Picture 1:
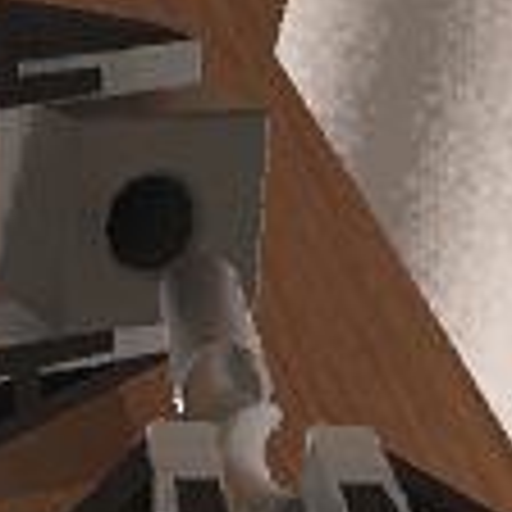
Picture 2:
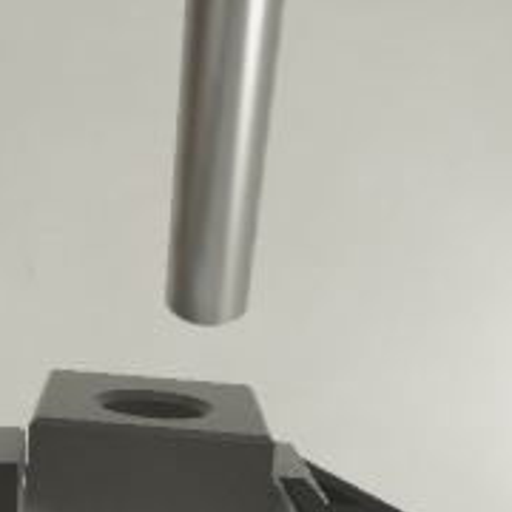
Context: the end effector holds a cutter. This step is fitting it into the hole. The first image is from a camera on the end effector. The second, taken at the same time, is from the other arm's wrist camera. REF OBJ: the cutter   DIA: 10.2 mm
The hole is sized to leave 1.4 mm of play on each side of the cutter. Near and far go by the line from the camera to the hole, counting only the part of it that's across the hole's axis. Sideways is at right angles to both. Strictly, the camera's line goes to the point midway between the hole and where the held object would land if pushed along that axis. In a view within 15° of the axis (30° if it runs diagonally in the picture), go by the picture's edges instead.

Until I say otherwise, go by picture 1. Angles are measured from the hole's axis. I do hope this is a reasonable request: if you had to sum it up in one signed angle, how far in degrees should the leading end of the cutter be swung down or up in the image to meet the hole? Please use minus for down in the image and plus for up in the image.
-10.6°

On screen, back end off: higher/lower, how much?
Lower, 10.6°

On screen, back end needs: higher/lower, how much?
Higher, 10.6°

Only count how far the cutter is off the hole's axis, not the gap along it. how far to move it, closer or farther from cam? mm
closer, 2.7 mm

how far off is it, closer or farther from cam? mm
farther, 2.7 mm

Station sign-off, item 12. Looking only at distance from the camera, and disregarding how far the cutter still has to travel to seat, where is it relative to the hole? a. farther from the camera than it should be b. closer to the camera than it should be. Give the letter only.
a

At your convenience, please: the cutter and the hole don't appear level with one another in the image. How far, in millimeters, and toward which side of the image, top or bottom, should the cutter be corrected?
Toward the top, 4.5 mm

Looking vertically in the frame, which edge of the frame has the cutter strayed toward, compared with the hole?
The bottom edge

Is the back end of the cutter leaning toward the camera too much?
Yes
